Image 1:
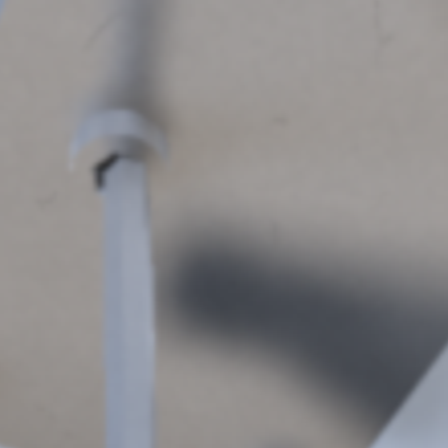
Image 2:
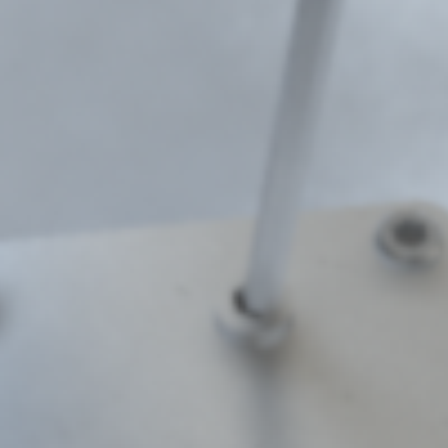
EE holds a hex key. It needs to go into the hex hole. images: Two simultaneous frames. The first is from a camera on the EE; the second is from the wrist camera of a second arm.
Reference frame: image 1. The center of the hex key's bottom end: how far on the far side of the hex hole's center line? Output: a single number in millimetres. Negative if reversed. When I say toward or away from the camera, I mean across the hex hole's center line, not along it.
0

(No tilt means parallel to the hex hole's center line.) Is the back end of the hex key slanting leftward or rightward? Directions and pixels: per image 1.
It slants rightward.

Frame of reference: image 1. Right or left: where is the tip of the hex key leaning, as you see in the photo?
left

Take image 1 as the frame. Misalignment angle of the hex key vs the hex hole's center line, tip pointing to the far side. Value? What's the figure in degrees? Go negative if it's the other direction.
5

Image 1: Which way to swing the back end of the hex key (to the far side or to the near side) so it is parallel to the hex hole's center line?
far side
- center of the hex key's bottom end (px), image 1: (126,176)
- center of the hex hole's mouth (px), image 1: (118,177)
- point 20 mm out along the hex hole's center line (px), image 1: (109,373)
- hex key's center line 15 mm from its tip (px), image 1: (128,305)
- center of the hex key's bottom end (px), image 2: (260,301)
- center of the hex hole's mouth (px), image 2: (253,299)
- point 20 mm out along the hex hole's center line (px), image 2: (260,152)
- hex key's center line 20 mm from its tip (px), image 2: (290,153)
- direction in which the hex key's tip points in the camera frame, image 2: [-0.12, 0.65, 0.75]
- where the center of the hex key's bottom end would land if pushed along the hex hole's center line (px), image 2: (260,302)
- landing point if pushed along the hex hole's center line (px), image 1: (127,173)
